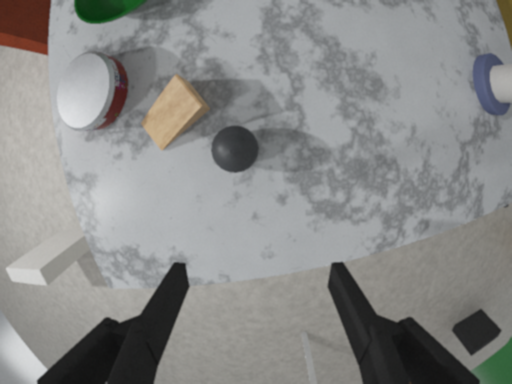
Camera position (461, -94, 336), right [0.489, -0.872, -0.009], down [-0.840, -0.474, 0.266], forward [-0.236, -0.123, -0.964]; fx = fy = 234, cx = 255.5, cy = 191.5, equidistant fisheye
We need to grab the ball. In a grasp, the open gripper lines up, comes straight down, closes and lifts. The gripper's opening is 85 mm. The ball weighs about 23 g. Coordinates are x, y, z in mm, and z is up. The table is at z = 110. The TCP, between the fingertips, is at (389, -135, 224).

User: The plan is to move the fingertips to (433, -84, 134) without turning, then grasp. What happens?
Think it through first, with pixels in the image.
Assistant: Open fingertips: (185, 153) and (281, 151)
Their height above the table: 24 mm
Way in: clear.
The fingers overlap it by 17 mm from their tips.
Width at the pads: 41 mm
Once gripped, the pads press on it about 10° from head-on.
Weight: about 23 g
Center of mass: (234, 149), 2 mm horizontally from the middle of where it's gripped
The pads can hold that.
Answer: It's held firmly, and lifts cleanly.
